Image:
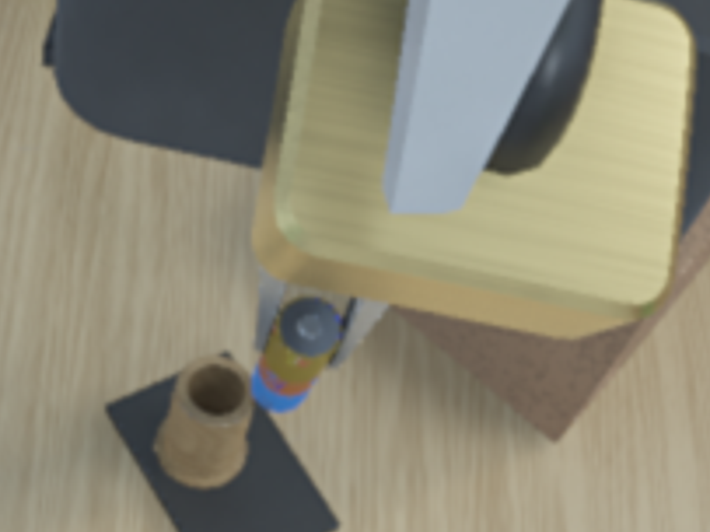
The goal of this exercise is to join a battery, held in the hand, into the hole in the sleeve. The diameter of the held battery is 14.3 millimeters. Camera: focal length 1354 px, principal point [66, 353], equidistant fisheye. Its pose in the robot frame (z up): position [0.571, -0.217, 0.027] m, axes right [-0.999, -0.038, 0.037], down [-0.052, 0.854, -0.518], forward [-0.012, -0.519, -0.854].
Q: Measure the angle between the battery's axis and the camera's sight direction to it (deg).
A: 15.9°
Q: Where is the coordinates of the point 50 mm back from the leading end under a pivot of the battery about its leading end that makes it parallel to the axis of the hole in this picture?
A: [318, 268]
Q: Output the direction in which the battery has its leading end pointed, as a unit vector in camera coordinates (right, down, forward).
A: [0.02, 0.27, 0.96]
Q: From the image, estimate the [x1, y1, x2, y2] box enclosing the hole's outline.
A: [187, 364, 245, 416]
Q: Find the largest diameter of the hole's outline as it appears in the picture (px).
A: 59 px
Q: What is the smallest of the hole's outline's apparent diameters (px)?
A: 51 px
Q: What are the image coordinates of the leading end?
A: [279, 384]
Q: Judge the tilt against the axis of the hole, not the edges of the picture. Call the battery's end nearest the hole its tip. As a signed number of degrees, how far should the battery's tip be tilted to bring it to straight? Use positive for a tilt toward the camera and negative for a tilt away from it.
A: +16.1°
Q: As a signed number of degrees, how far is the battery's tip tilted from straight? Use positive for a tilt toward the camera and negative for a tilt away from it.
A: -16.1°
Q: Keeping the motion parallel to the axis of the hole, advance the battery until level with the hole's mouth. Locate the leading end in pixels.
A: [275, 396]
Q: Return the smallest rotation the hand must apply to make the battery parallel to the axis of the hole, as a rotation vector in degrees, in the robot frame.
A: [16, -3, 0]
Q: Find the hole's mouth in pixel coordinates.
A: [216, 389]
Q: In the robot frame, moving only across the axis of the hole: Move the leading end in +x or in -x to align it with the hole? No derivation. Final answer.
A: +x
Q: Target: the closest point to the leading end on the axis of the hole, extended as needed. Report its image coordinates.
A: [219, 378]
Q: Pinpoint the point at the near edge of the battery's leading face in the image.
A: [271, 411]
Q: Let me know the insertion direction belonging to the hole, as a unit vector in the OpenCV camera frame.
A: [-0.04, 0.52, 0.85]
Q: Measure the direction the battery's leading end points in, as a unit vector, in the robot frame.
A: [-0.05, -0.27, -0.96]
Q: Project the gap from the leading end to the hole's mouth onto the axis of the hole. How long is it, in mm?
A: 5.7 mm
